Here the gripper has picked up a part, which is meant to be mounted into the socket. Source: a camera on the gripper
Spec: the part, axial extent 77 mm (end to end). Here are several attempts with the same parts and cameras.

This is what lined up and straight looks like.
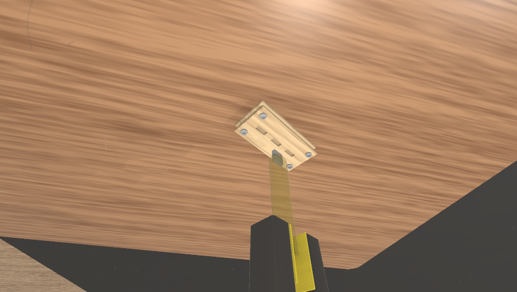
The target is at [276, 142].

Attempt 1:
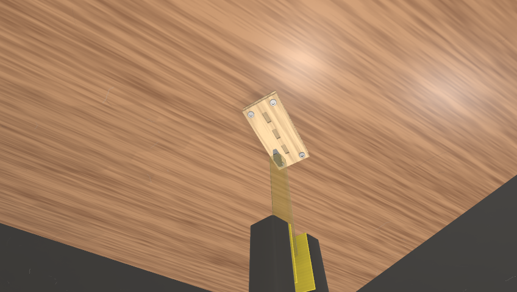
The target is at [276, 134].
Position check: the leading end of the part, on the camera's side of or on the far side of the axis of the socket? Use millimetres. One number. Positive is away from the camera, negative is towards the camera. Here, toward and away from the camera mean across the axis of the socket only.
4.2
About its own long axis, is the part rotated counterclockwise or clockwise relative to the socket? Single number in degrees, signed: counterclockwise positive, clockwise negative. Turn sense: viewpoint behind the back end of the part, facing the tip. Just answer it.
0
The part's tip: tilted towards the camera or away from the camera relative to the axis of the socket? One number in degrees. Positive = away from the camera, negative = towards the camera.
-14
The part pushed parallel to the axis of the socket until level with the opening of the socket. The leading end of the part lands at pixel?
[275, 138]

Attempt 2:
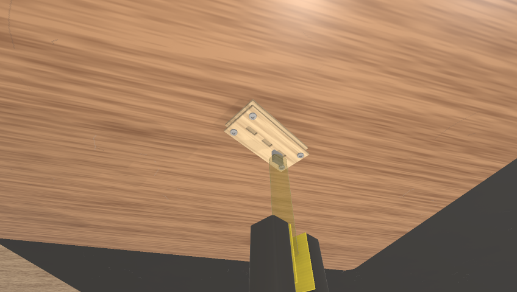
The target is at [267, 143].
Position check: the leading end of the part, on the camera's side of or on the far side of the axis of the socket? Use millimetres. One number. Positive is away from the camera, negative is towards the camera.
2.5
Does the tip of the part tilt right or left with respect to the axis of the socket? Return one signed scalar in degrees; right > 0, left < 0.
0
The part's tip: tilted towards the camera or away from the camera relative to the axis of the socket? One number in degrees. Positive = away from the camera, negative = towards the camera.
0
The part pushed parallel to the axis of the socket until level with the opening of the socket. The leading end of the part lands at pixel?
[276, 144]

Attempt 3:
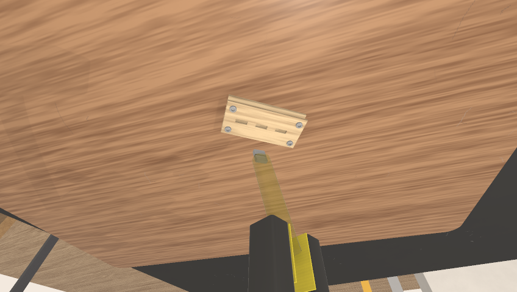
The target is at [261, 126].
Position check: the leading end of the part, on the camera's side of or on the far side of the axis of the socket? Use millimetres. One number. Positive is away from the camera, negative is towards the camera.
3.6
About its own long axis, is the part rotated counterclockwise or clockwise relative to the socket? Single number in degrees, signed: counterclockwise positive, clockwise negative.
-8
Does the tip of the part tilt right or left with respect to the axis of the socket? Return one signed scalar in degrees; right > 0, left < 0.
-12
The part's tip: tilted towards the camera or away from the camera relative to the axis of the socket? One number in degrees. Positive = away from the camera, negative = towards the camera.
-3
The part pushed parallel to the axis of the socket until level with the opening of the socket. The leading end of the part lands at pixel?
[258, 130]
